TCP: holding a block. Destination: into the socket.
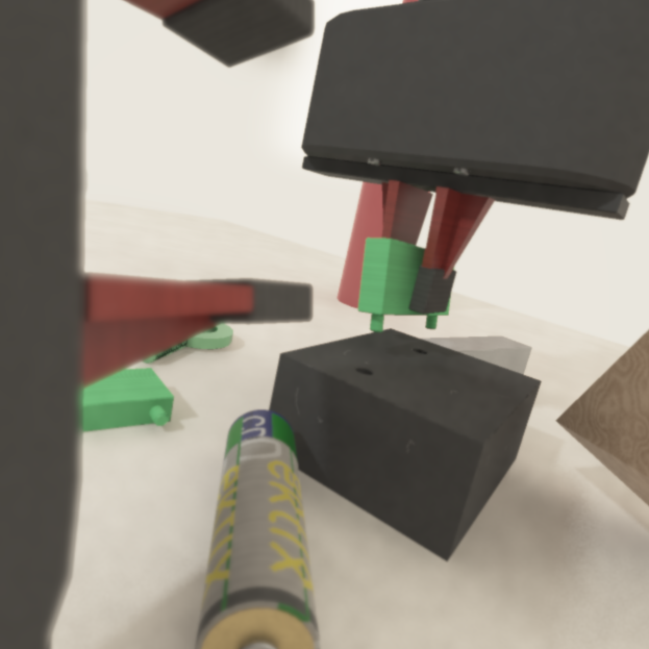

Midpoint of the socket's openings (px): (395, 359)
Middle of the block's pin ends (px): (405, 330)
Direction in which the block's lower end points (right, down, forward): [-0.11, 0.99, 0.06]

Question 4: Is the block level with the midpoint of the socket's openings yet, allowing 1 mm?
No
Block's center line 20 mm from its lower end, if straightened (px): (418, 282)
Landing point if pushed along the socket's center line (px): (401, 348)

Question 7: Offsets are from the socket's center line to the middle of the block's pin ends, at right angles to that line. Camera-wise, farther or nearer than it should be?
Farther

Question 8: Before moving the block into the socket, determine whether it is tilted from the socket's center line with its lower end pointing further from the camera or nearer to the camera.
Nearer

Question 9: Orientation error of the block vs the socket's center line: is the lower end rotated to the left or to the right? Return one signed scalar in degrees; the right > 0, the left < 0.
+7

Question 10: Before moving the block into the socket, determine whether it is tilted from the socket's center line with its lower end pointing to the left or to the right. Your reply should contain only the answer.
Right

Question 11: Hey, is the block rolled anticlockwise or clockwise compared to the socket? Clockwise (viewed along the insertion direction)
Clockwise

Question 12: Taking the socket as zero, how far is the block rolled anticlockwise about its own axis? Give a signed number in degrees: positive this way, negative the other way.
-4
